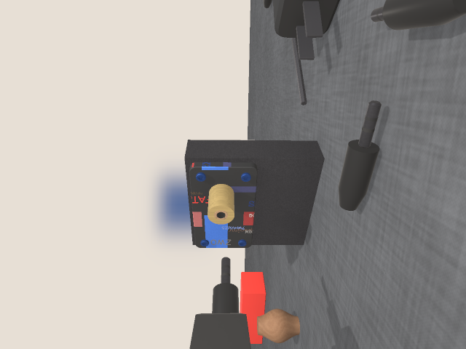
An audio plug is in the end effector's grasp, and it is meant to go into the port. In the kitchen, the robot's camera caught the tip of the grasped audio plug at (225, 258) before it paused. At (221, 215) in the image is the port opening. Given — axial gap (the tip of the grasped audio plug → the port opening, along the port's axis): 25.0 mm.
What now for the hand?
Shift the audio plug 2.3 mm to the left and 1.0 mm further from the camera. Then push it straight in.
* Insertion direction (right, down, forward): [-0.01, -0.62, 0.79]
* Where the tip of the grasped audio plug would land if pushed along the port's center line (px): (226, 213)
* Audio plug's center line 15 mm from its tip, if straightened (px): (225, 293)
